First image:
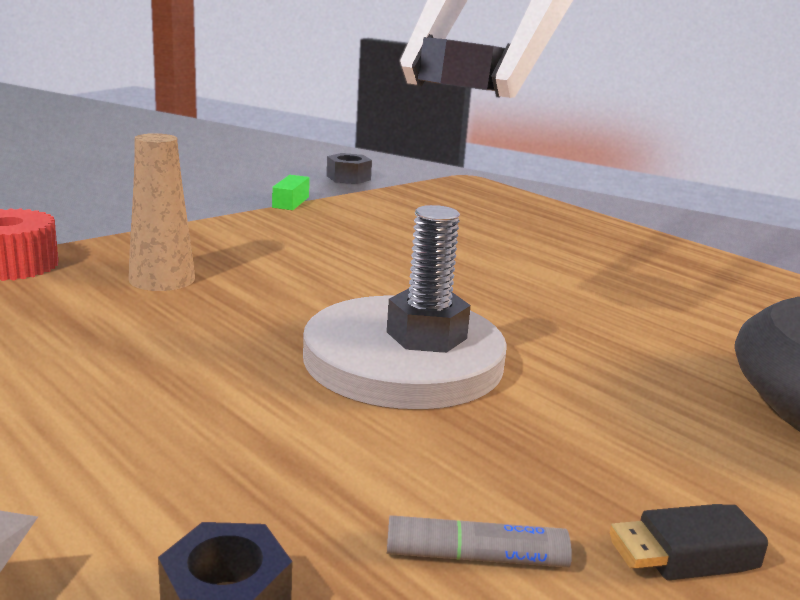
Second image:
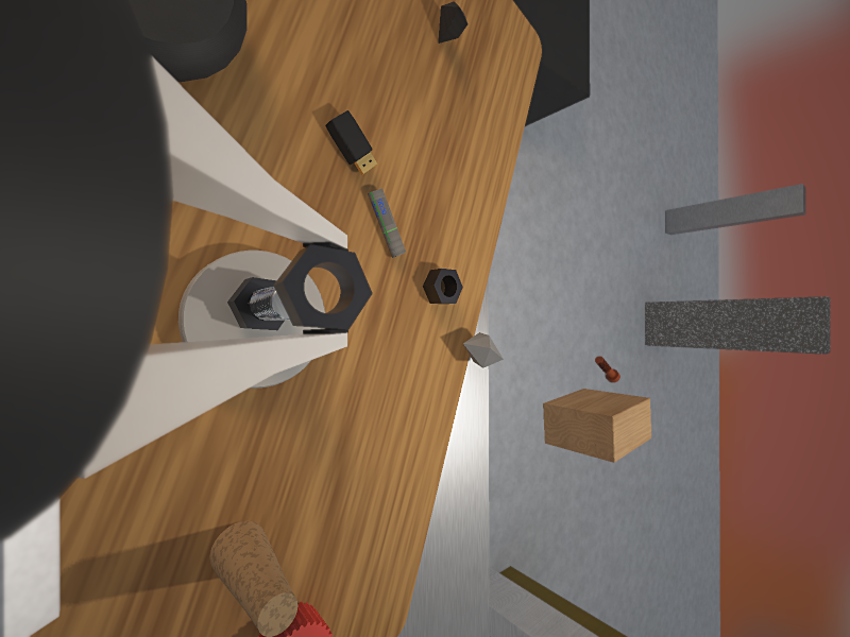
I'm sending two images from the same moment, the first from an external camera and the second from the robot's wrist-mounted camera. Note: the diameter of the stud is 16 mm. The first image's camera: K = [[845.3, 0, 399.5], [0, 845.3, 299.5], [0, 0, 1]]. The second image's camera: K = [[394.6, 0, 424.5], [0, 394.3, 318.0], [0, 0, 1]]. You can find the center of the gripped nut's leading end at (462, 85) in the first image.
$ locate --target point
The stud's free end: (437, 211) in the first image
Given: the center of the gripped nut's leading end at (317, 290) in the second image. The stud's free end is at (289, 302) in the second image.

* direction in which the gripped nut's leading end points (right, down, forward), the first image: [-0.13, 0.95, 0.28]
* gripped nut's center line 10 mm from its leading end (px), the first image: (466, 54)
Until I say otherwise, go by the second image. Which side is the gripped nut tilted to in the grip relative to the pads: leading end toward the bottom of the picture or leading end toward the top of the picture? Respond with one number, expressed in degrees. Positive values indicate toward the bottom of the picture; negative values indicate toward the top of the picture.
1
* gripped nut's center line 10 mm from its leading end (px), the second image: (326, 288)
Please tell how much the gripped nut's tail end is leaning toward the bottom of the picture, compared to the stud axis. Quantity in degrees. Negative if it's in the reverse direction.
-1
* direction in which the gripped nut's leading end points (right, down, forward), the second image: [-0.53, 0.01, 0.85]
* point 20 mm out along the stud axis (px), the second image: (308, 300)
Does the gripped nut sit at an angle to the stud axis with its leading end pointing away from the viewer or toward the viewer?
away
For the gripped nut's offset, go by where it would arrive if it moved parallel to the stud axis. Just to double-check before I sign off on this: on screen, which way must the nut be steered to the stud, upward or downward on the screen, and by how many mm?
Downward, 3.1 mm
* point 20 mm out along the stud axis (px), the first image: (442, 153)
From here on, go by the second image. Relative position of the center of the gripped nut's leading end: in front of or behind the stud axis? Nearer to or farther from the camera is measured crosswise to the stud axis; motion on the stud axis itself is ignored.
in front
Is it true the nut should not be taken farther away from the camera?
No
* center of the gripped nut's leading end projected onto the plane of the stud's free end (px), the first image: (450, 208)
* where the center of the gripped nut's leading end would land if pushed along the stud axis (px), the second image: (276, 296)
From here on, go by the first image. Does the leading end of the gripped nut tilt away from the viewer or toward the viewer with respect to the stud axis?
toward
